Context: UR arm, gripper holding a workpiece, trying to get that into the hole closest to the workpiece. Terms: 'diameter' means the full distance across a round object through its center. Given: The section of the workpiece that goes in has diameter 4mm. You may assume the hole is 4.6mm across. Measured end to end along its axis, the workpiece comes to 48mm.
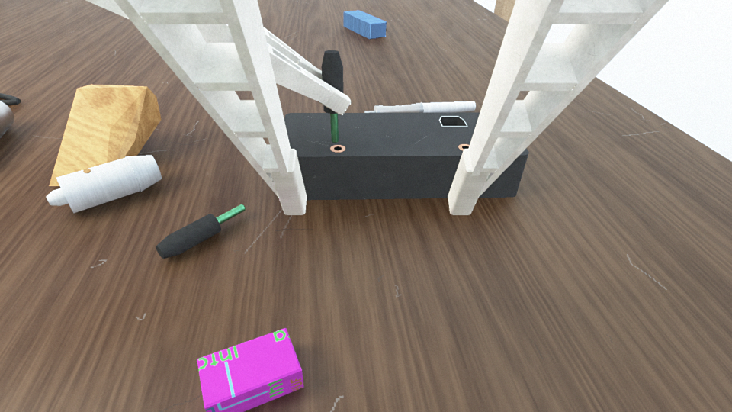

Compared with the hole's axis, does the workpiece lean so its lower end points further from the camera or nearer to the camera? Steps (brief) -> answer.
If it were straight, the workpiece would be seen about 62° from end-on
It's seen about 67° from end-on
Its upper end leans 67 - 62 = 5° further from the camera, so its lower end points nearer to the camera
Final answer: Nearer
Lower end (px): (335, 141)
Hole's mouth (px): (337, 148)
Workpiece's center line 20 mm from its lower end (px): (333, 106)
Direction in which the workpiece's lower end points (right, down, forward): [0.00, 0.85, 0.53]
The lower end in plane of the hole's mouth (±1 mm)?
No
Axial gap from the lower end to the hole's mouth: 3.8 mm
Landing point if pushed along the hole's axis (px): (335, 148)
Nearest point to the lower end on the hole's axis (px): (337, 142)
